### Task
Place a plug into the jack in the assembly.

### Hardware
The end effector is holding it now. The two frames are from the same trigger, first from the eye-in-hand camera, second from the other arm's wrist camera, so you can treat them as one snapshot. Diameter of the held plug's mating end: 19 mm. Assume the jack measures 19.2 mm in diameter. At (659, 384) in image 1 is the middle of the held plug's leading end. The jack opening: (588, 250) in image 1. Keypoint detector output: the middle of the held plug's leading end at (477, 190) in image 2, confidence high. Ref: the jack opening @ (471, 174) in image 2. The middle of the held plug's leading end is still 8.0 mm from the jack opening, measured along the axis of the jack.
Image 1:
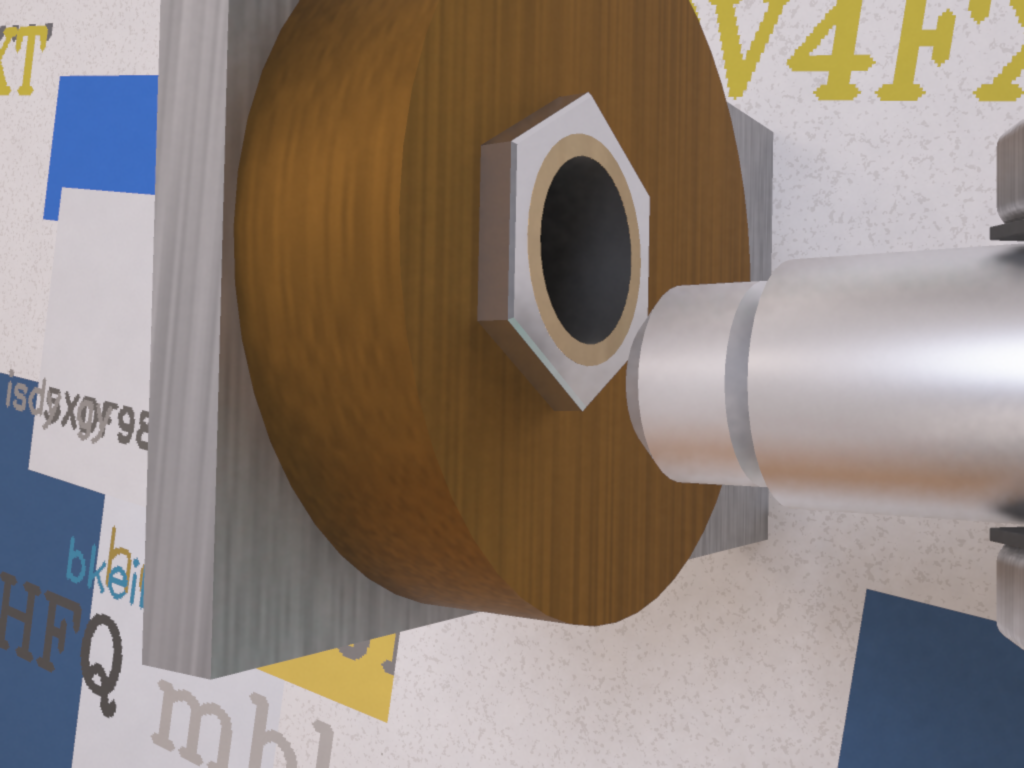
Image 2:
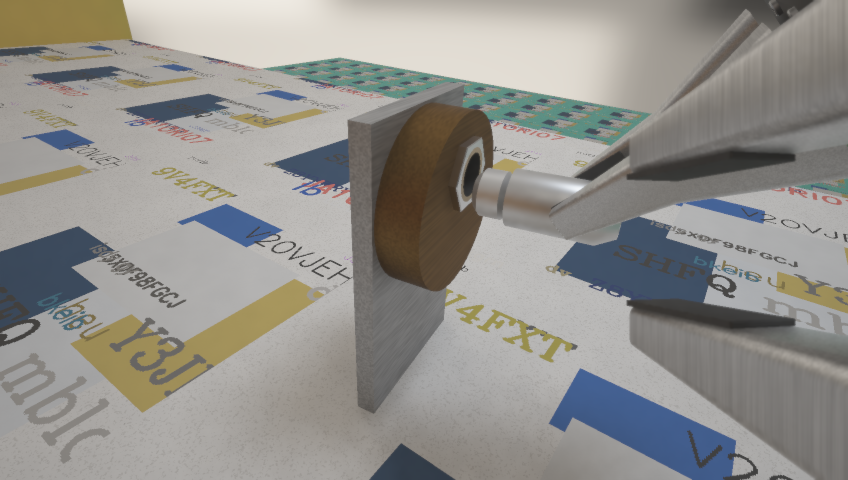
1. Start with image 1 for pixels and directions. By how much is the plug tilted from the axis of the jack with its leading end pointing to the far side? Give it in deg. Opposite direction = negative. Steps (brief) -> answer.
Leading end at (659, 384)
30 mm back along its center line: (986, 384)
If it were straight, that would be at (989, 384)
The difference has a component of 2.7 px to the near side
At about 2.33 px/mm, that's 2.7 / 2.33 = 1.2 mm
Its back end leans asin(1.2 / 30) = 2° that way, so its leading end points to the far side
So: 2
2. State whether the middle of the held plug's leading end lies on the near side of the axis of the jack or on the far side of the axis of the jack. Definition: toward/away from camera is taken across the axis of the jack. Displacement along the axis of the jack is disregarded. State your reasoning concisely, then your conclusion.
Image 1: leading end at (659, 384), jack at (588, 250)
Image 2: leading end at (477, 190), jack at (471, 174)
Let g be the gap along the axis, d the offset away from image 1's camera, and s the offset downward in image 1
s ≈ 13.5 mm
In image 1 it looks 6.0 mm out along the axis: 0.88 g + 0.48 d - 0.03 s = 6.0
In image 2 it looks 5.5 mm across the axis (down is positive): 0.88 d + 0.48 s = 5.5
Solving: g = 7.9 mm, d = -1.1 mm
So: Near side
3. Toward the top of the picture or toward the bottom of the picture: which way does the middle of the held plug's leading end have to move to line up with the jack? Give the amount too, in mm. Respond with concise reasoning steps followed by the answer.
Leading end at (659, 384), jack at (588, 250)
Gap along the axis ≈ 8.0 mm
Pushed straight in, it lands at (588, 383)
Its miss has a component of 132.8 px toward the bottom of the picture
Scale that way ≈ 9.82 px/mm
Offset = 132.8 / 9.82 = 13.5 mm
So: 13.5 mm up
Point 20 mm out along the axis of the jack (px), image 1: (779, 236)
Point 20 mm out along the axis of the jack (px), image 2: (517, 185)
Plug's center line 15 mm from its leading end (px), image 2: (514, 197)
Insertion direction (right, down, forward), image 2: [-0.89, -0.26, 0.37]
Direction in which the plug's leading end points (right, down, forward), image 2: [-0.89, -0.23, 0.39]
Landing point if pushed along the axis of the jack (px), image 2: (459, 186)
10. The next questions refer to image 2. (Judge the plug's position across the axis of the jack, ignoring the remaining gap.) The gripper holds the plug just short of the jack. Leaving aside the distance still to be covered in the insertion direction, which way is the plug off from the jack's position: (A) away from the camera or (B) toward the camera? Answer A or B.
B
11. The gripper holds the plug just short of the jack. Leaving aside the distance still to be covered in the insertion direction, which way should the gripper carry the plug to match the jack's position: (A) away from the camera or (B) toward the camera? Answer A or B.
A
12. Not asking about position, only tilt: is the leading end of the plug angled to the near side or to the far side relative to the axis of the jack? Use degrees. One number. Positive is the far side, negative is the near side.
1
